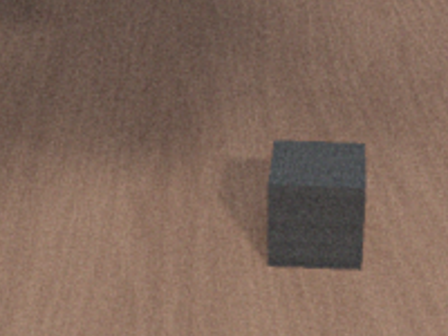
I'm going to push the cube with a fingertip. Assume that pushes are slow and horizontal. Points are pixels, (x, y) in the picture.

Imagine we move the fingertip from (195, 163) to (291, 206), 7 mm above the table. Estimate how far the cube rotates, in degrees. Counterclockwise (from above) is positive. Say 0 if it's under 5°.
-13
